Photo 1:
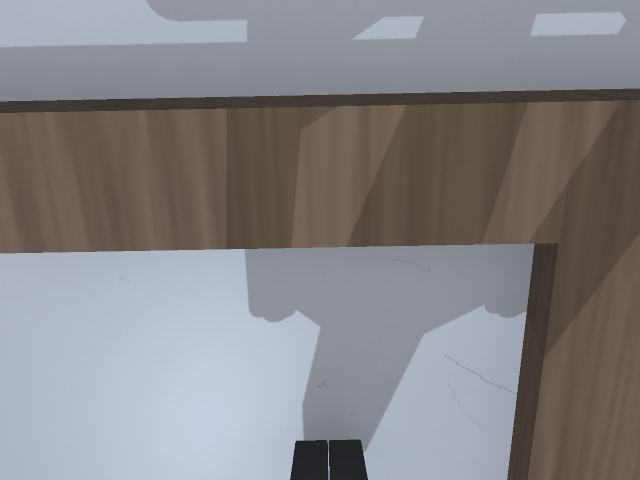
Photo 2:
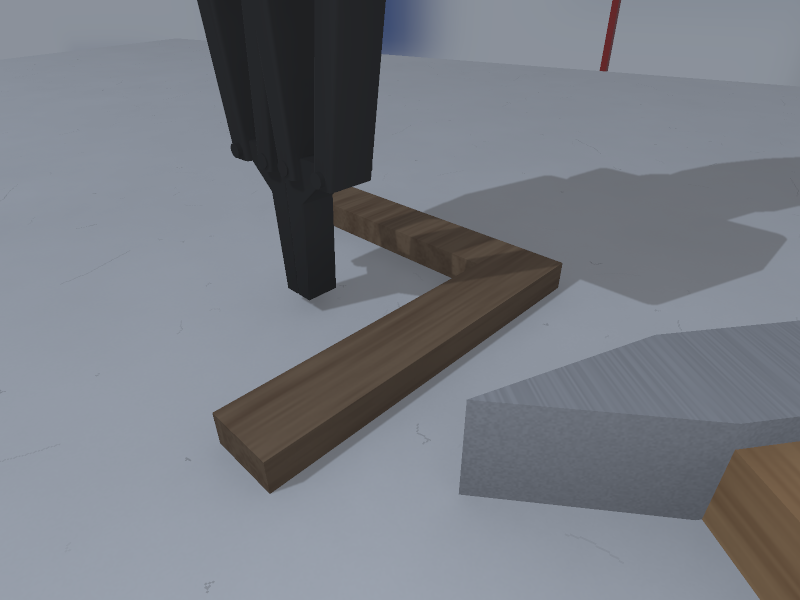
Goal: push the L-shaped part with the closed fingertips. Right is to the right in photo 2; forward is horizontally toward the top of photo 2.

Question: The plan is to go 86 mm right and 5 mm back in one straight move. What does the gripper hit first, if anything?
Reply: The L-shaped part
